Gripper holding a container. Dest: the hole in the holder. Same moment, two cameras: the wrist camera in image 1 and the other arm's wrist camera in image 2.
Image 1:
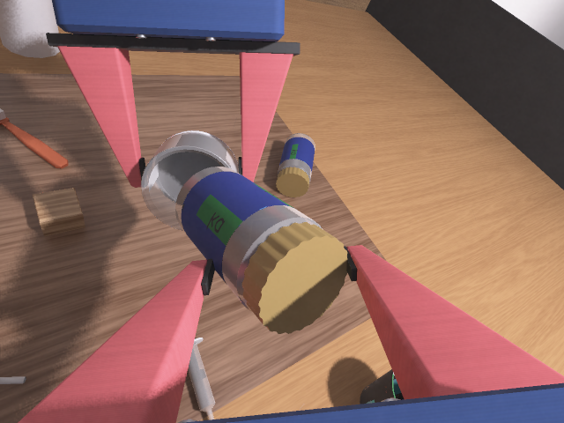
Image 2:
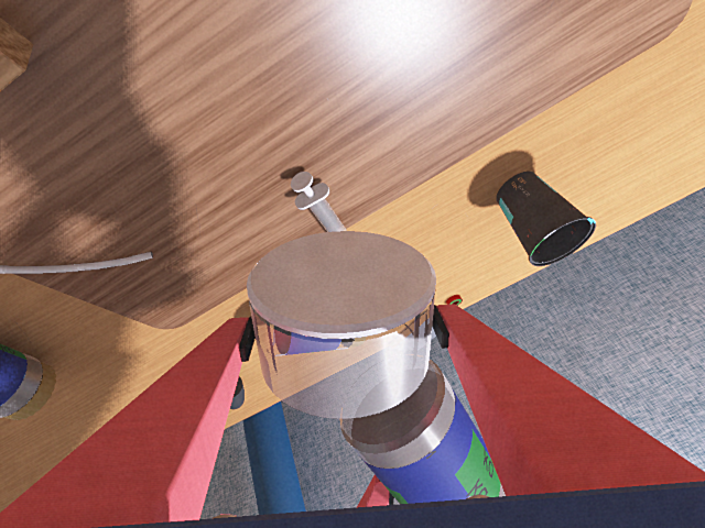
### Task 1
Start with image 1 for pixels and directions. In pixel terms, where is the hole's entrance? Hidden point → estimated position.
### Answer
[190, 192]
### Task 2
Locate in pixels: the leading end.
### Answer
[213, 203]
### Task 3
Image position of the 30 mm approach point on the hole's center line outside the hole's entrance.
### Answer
[183, 216]
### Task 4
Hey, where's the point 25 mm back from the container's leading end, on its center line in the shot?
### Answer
[233, 221]
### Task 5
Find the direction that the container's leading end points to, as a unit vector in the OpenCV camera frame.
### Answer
[-0.56, -0.38, 0.74]
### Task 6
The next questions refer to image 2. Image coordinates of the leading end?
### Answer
[387, 395]
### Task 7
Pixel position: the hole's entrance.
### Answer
[344, 351]
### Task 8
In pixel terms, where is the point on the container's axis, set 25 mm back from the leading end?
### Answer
[416, 435]
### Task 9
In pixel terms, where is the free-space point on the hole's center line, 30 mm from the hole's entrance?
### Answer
[347, 409]
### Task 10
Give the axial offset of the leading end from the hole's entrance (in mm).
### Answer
21
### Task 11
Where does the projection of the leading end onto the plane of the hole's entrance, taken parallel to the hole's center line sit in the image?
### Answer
[389, 354]
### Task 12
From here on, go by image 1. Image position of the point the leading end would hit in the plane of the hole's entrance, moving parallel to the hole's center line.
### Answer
[215, 187]
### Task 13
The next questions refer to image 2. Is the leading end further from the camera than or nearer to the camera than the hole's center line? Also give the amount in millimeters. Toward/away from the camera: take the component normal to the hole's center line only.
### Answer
2 mm nearer
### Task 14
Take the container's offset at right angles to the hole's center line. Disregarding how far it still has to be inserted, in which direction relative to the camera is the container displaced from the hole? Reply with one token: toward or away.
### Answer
toward
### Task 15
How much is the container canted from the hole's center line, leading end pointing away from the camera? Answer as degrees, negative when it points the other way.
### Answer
1
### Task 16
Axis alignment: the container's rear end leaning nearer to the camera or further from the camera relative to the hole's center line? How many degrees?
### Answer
1° nearer
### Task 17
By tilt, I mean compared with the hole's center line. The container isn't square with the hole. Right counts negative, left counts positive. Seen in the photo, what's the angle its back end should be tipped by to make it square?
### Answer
28°
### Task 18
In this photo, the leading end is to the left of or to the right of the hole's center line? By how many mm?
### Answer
16 mm right
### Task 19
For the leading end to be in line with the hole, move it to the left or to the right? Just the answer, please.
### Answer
Left
